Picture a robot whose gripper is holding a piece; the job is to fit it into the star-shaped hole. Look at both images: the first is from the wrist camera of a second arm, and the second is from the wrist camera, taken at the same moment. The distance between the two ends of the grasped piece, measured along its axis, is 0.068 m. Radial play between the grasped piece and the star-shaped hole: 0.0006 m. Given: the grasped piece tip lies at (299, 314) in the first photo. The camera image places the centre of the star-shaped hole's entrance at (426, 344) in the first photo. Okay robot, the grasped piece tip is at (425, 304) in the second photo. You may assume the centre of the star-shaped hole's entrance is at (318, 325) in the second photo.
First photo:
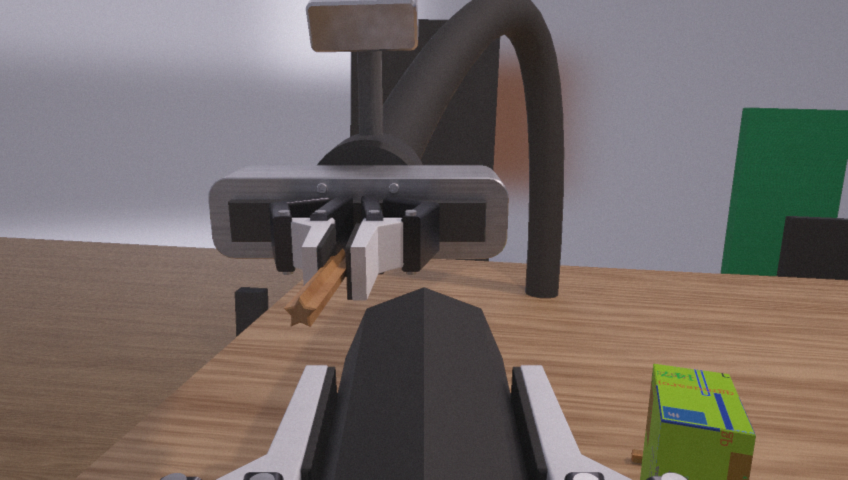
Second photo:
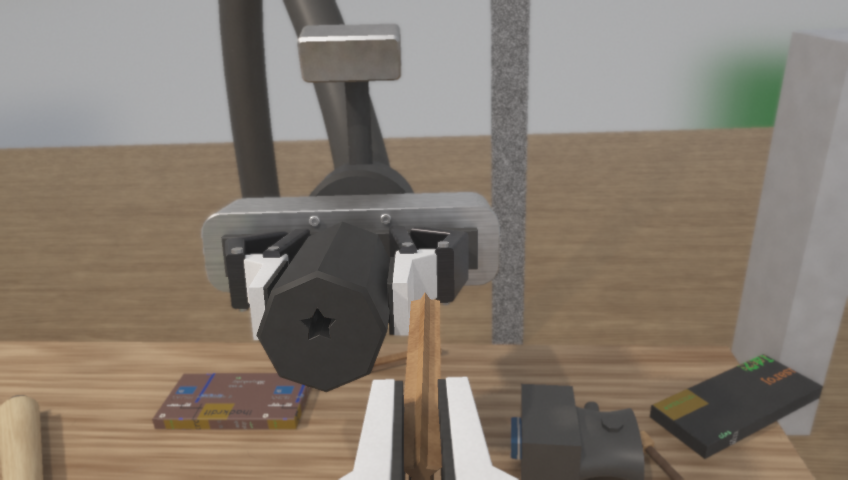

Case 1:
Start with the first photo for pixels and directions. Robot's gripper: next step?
Swing the piece's rear end 5° left and 10° closer to the camera, pivoting on its tip. Shift the piece 35 mm right. Then push it straight in.
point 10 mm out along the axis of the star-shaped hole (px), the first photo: (426, 325)
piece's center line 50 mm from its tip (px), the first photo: (334, 270)
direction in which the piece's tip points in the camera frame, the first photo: [-0.04, 0.18, -0.98]
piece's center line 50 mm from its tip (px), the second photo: (422, 415)
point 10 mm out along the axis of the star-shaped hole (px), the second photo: (313, 338)
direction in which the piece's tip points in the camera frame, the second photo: [0.02, -0.43, 0.90]
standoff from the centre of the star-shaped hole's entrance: 3 mm
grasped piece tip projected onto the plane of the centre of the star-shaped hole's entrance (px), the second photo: (425, 300)
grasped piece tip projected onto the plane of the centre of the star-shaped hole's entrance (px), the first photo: (297, 320)
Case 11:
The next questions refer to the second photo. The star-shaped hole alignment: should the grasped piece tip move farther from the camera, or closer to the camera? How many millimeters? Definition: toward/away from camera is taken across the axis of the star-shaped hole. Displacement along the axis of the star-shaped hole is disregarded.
farther, 14 mm
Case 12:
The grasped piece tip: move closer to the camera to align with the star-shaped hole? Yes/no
no
